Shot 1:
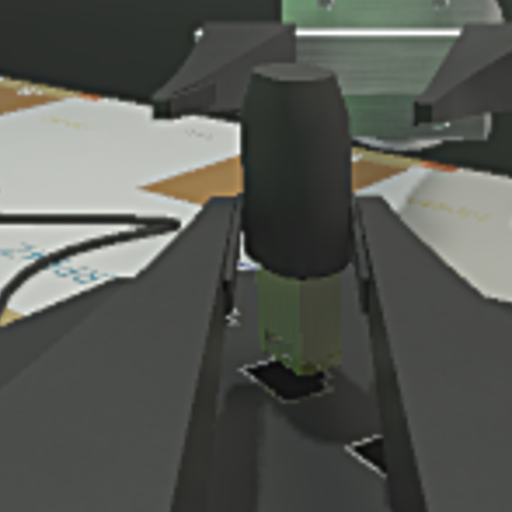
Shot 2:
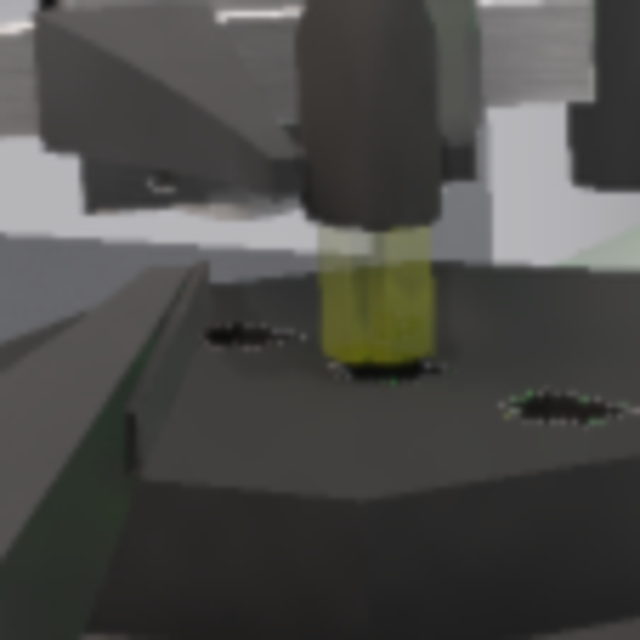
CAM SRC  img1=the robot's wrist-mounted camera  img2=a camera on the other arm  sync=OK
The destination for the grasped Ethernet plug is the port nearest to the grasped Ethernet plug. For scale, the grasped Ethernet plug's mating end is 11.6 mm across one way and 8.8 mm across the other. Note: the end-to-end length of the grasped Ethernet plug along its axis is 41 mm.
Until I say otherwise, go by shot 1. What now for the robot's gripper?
Shift the grasped Ethernet plug 2.0 mm to the left and 2.1 mm toward the viewer. Then slide it straight in.

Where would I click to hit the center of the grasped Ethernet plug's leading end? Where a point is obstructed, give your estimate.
(299, 357)

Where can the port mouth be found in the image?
(285, 379)

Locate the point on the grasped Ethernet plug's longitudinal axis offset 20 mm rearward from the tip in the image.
(296, 225)

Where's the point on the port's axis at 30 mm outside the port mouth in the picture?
(283, 176)

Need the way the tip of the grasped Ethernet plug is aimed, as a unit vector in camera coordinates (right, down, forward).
[0.02, 0.97, 0.26]

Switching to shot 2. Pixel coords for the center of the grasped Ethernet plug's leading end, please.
(377, 352)

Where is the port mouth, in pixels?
(392, 368)

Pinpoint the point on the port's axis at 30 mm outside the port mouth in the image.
(380, 103)

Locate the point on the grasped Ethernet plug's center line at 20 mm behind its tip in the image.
(370, 174)

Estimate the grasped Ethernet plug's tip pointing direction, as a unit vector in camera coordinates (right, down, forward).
[0.02, 0.99, 0.14]

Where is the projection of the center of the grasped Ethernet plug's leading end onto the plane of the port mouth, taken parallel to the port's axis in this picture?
(378, 374)

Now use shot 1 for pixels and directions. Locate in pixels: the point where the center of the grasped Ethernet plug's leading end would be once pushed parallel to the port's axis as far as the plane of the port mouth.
(299, 372)

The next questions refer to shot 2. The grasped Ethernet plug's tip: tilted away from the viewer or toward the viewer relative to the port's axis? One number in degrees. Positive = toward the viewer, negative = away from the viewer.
0
